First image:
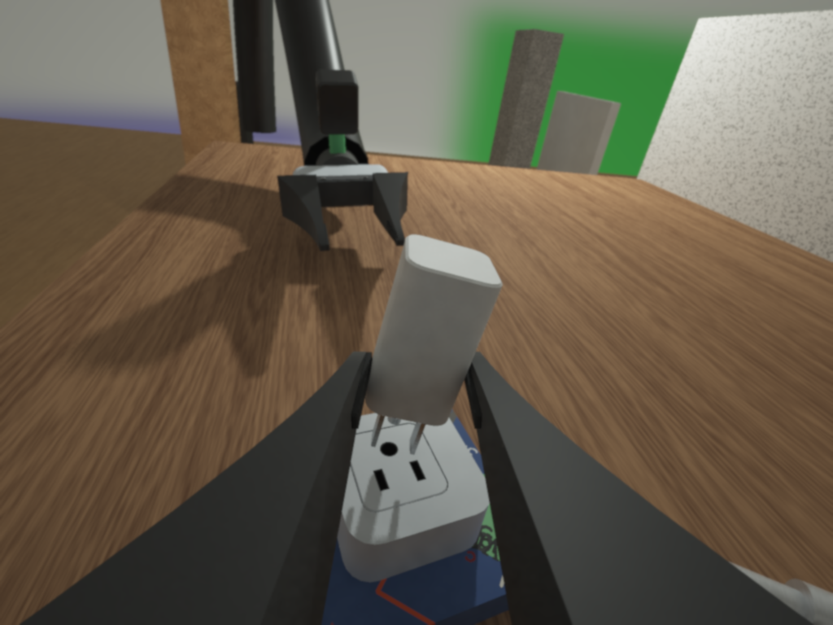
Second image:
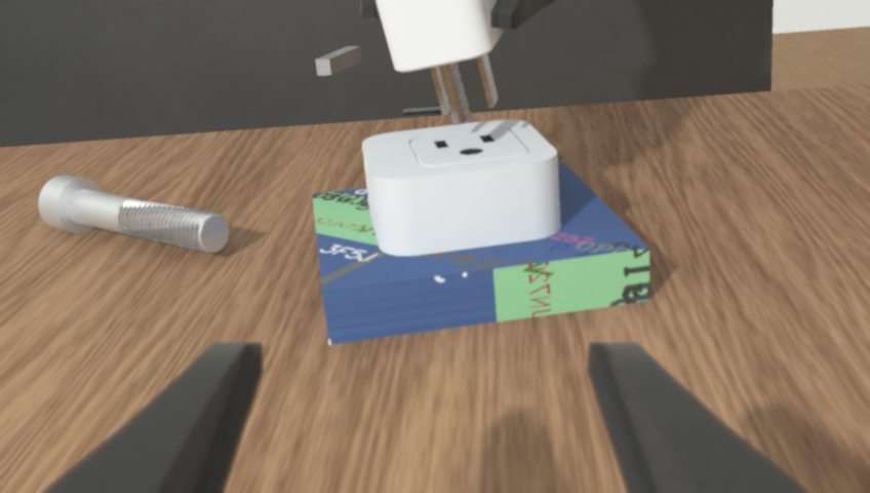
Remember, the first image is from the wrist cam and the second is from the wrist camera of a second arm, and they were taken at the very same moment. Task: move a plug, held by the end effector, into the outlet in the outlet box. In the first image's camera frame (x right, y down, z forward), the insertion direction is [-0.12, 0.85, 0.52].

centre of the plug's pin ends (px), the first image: (393, 432)
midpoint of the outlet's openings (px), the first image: (394, 462)
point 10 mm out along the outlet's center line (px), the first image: (397, 442)
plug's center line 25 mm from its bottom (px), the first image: (413, 373)
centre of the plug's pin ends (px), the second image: (467, 114)
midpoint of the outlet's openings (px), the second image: (467, 146)
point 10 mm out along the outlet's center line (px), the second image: (464, 109)
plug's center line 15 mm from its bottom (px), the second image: (453, 59)
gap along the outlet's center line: 9.6 mm
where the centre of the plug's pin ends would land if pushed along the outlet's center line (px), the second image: (469, 150)
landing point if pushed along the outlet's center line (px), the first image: (390, 452)
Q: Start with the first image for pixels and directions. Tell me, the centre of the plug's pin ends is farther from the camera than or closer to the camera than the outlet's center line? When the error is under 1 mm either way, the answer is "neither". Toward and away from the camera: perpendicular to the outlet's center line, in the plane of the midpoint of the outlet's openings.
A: farther
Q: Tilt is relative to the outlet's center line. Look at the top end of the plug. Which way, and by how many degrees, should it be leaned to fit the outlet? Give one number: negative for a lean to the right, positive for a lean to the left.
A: +8°
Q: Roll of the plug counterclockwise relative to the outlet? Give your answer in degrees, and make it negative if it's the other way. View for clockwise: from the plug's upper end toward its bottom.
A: -21
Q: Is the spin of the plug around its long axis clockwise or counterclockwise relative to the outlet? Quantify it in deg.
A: 21° clockwise
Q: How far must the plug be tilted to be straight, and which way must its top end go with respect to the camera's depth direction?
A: 5 degrees, top end toward the camera
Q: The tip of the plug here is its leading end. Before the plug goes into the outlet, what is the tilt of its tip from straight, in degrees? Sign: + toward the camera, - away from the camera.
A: +5°
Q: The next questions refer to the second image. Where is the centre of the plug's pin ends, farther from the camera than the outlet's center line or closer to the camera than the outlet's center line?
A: closer
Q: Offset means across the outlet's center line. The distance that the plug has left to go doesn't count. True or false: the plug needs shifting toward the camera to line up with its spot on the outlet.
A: False
